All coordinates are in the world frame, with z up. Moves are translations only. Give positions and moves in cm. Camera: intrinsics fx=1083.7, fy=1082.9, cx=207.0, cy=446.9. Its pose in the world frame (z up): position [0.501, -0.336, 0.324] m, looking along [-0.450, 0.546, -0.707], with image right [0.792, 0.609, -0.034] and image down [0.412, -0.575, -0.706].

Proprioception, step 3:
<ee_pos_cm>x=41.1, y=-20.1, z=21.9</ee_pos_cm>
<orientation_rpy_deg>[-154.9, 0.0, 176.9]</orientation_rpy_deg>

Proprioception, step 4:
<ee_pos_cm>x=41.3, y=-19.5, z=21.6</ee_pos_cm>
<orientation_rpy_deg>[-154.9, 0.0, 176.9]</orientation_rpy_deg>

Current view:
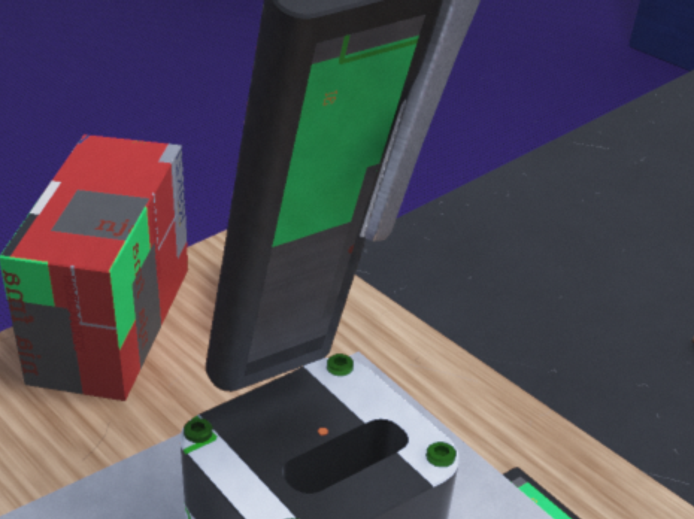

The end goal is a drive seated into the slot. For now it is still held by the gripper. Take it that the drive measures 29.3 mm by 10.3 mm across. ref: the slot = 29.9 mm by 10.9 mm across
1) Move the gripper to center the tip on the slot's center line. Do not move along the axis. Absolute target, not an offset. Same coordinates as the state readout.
x=43.7, y=-20.1, z=21.6
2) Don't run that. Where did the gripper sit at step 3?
x=41.1, y=-20.1, z=21.9
